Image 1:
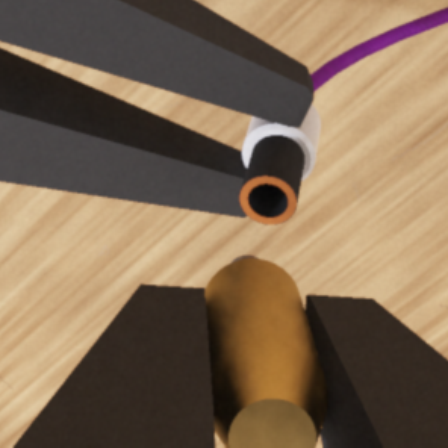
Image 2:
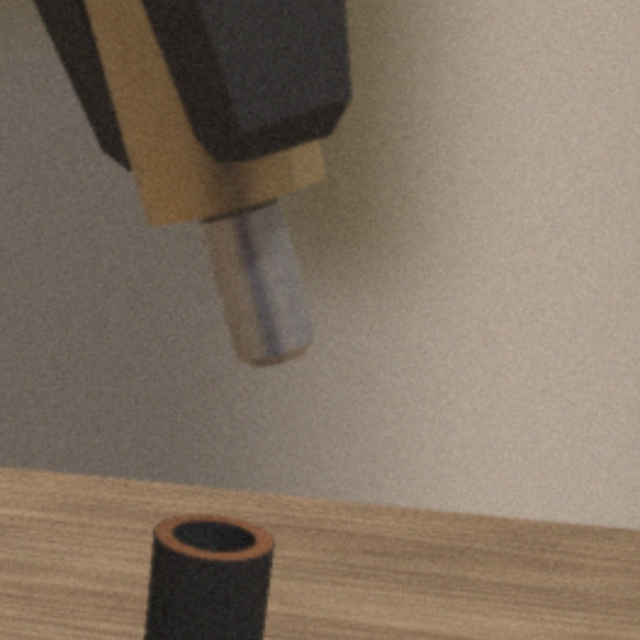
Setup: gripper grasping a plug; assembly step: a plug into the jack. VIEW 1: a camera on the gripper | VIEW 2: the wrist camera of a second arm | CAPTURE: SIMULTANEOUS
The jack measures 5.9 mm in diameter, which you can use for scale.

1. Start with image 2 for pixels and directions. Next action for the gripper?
Tilt the plug's tail end 21° to the right, pivoting on its tip. Shift the plug 3 mm to the left. Then slide it straight in.
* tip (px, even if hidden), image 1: [246, 272]
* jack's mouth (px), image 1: [268, 200]
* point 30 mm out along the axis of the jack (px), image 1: [234, 345]
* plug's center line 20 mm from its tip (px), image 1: [256, 338]
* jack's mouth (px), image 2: [214, 536]
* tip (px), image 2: [278, 357]
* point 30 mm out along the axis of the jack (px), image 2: [260, 99]
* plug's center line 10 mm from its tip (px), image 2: [239, 213]
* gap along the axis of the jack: 13 mm
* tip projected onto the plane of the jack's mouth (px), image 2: [257, 539]
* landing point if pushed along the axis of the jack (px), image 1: [260, 216]
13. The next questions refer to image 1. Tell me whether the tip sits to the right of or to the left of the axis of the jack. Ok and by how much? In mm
1 mm left
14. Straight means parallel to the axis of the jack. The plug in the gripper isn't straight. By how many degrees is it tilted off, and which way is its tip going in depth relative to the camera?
19°, tip away from the camera
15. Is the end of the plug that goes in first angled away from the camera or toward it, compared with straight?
away
